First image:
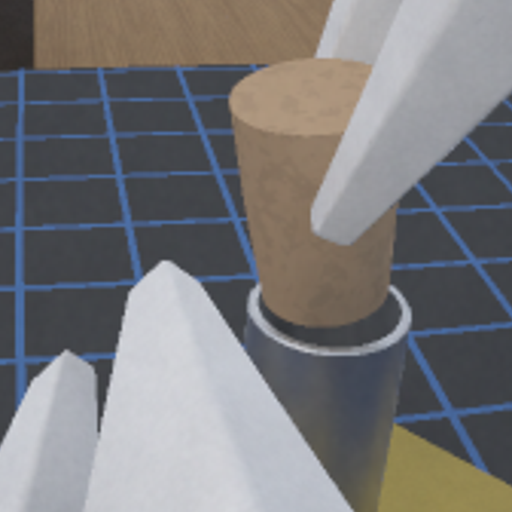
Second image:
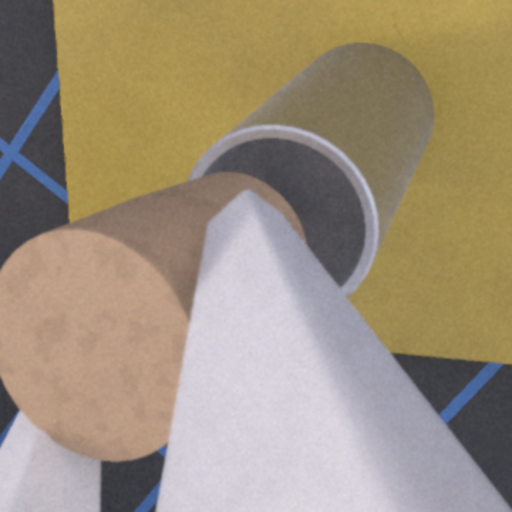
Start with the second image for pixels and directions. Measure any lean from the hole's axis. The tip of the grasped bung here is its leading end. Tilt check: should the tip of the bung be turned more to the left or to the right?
left
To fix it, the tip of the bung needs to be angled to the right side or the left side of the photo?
It needs to be angled to the left side.
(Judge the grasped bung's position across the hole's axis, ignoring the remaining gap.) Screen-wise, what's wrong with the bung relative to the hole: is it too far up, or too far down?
It's too far down on the screen.
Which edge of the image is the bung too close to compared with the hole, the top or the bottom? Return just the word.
bottom
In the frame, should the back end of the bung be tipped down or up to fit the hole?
down
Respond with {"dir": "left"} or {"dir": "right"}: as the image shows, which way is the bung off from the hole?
{"dir": "left"}
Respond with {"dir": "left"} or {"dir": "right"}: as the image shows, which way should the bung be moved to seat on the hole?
{"dir": "right"}
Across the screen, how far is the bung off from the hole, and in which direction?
4 mm to the left
